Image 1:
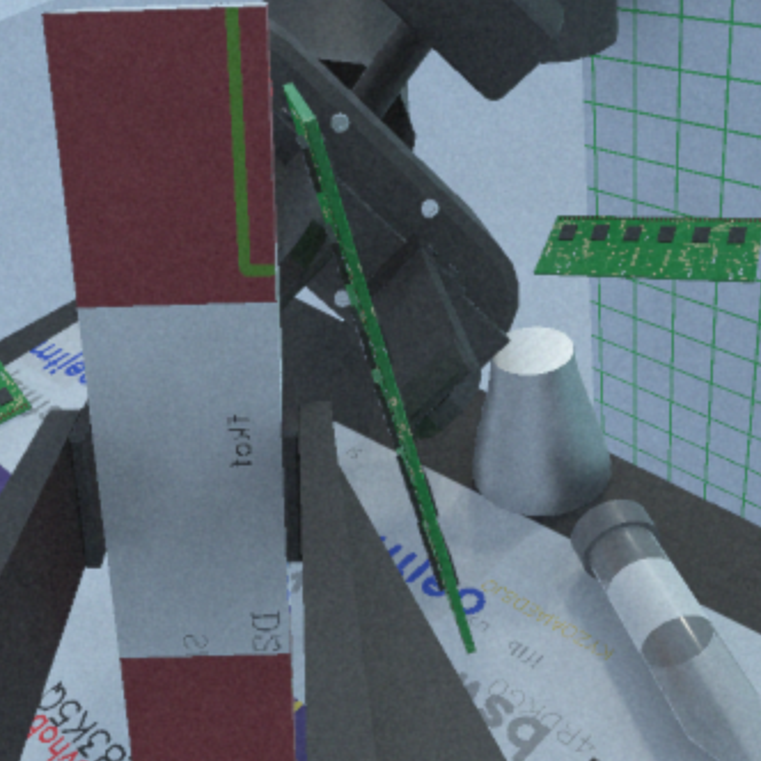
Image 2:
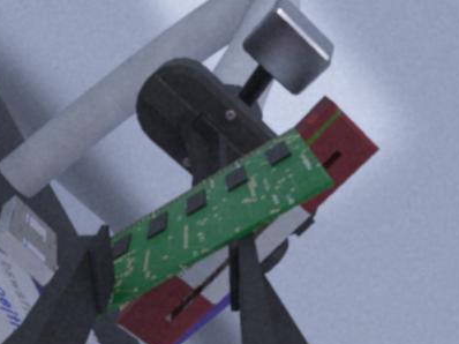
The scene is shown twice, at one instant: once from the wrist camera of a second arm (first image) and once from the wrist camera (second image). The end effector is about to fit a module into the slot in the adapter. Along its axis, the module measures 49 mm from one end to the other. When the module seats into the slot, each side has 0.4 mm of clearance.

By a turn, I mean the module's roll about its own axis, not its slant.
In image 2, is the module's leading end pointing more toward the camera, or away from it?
away
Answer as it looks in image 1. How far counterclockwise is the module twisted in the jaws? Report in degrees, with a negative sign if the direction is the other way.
-30
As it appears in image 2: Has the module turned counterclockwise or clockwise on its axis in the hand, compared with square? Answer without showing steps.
counterclockwise
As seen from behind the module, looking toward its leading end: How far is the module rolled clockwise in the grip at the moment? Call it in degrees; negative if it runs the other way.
-30
